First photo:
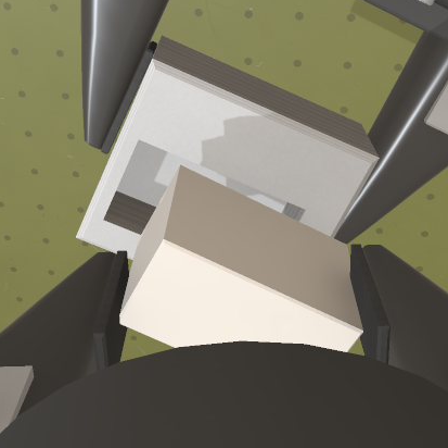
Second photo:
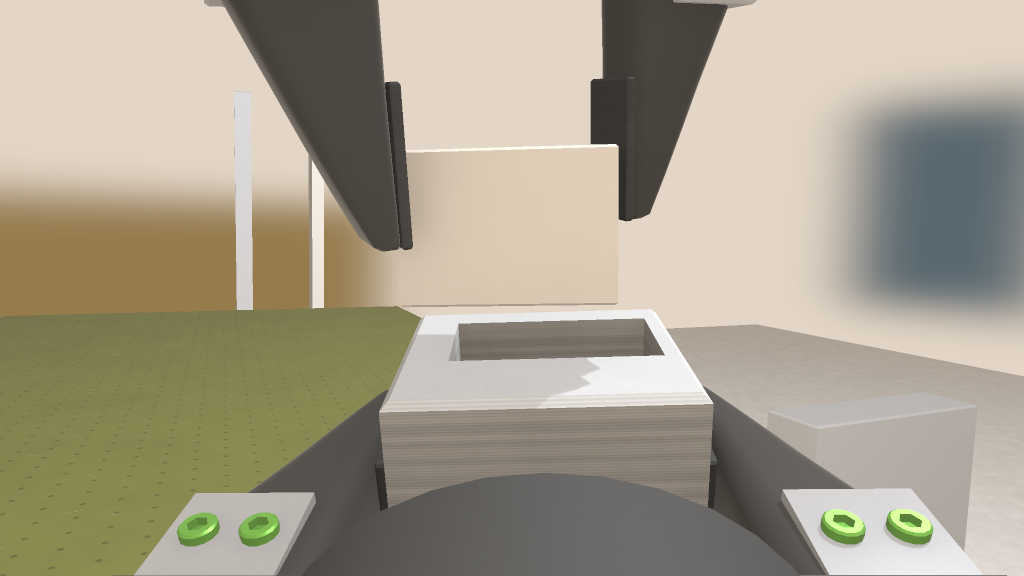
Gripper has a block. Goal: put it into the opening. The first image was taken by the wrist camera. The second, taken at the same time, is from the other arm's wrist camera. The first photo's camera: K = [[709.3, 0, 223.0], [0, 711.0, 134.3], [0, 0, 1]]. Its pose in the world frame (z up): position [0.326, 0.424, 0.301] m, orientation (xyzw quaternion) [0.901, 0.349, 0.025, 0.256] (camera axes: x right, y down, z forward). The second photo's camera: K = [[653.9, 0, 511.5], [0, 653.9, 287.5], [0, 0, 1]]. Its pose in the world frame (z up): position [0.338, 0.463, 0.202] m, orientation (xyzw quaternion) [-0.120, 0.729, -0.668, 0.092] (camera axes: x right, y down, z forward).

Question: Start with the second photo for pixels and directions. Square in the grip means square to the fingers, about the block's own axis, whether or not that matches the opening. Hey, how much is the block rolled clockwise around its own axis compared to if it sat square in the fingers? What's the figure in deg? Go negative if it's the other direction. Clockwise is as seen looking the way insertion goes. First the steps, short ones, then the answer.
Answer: Across its leading end, its midline runs from (414, 296) to (611, 294)
Square in the fingers, that would run from (416, 306) to (595, 285)
So it's rolled about 29° clockwise
Answer: 29
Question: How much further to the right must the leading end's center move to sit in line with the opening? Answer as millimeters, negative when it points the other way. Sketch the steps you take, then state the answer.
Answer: Leading end at (511, 295), opening at (553, 338)
Gap along the axis ≈ 9.3 mm
Pushed straight in, it lands at (513, 344)
Its miss has a component of 40.2 px to the left
Scale that way ≈ 5.4 px/mm
Offset = 40.2 / 5.4 = 7.4 mm
Answer: 7.4
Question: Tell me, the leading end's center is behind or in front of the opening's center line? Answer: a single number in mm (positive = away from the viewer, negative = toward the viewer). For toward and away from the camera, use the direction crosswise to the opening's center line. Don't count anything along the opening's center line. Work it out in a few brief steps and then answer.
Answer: The second photo: leading end at (511, 295), opening at (553, 338)
The first photo: leading end at (242, 240), opening at (204, 214)
Let g be the gap along the axis, d the offset away from the second photo's camera, and s the offset to the right in the second photo
s ≈ -7.4 mm
In the second photo it looks 7.8 mm out along the axis: 0.94 g + 0.35 d + 0.01 s = 7.8
In the first photo it looks 4.4 mm out along the axis: 0.45 g + 0.83 d - 0.32 s = 4.4
Solving: g = 9.4 mm, d = -2.6 mm
Answer: -2.6
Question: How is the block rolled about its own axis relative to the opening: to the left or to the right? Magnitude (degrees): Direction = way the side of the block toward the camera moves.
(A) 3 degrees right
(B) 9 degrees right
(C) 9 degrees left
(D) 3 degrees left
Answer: D
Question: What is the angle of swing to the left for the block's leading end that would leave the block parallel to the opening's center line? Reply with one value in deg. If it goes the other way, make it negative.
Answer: 0
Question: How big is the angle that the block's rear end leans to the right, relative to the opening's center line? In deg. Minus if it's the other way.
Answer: 0
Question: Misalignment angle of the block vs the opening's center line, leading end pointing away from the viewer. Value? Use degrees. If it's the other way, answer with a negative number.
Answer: -5
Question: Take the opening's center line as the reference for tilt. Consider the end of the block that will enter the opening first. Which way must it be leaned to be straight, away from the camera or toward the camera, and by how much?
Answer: Away from the camera, 5°
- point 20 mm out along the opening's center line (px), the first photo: (200, 264)
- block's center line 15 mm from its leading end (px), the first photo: (240, 287)
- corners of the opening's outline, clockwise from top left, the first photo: (138, 139), (305, 209), (264, 284), (103, 219)
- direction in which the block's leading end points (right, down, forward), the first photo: [0.05, -0.42, 0.91]
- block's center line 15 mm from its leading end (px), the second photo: (509, 211)
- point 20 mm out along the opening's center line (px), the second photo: (551, 232)
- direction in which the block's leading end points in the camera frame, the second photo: [0.03, 0.98, 0.19]
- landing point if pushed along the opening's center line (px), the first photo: (241, 218)
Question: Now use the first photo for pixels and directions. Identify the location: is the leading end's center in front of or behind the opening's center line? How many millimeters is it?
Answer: 0.7 mm behind
